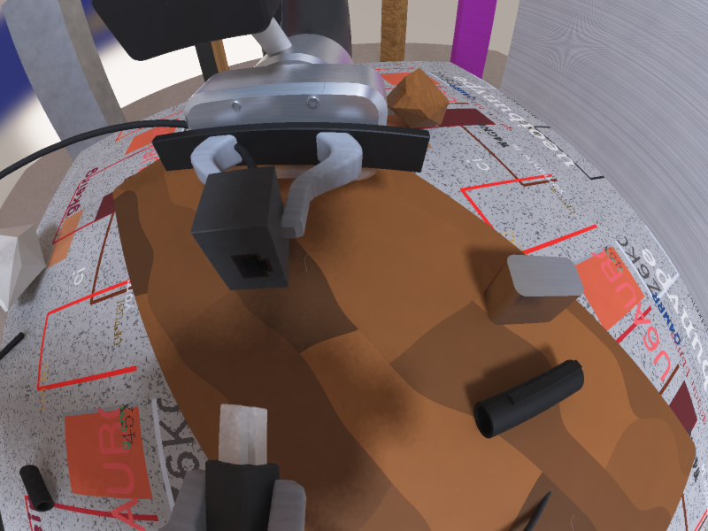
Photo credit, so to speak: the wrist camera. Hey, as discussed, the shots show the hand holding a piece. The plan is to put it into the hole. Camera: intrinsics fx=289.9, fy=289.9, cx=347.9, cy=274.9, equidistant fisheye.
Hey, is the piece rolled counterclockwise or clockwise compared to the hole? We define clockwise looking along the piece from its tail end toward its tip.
Counterclockwise
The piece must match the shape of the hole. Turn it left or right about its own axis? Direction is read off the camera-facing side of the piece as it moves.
Right
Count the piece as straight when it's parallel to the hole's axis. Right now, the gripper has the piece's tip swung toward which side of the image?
Right
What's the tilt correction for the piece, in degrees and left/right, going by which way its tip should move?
3° left
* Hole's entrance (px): (250, 266)
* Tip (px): (244, 407)
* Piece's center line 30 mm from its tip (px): (244, 516)
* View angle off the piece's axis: 86 deg
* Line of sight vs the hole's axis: 59 deg
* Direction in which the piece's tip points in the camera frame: [-0.03, -0.86, 0.51]
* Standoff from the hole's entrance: 43.8 mm
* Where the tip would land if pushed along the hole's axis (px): (251, 262)
